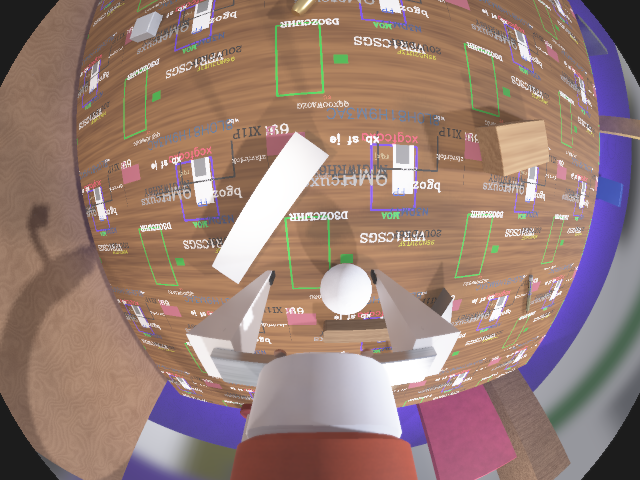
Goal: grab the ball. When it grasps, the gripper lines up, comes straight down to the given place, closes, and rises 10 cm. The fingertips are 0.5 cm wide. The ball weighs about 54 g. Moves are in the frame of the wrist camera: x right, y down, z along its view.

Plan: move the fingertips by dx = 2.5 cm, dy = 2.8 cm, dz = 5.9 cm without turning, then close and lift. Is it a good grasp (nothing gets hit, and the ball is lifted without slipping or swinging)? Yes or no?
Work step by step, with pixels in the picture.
Open fingertips: (310, 290) and (380, 289)
Their height above the table: 3.0 cm
Way in: clear.
The fingers overlap it by 2.5 cm from their tips.
Width at the pads: 5.4 cm
Once gripped, the pads press on it about 10° from head-on.
Weight: about 54 g
Center of mass: (345, 289), 0.1 cm horizontally from the middle of where it's gripped
The pads can hold that.
Answer: Yes
